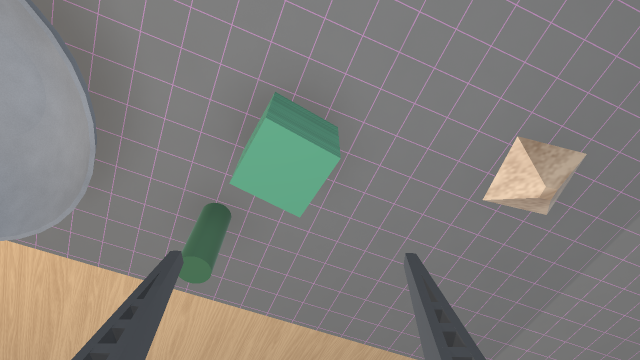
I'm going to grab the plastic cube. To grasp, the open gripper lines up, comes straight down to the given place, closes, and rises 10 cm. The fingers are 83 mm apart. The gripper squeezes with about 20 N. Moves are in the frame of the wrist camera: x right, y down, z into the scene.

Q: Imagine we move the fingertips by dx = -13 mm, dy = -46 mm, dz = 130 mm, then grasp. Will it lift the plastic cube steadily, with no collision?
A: Yes

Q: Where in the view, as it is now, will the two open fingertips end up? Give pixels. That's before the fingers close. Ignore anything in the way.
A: [229, 155] and [346, 156]

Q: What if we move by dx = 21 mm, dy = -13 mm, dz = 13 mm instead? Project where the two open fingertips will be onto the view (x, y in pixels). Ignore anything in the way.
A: [244, 218] and [448, 221]
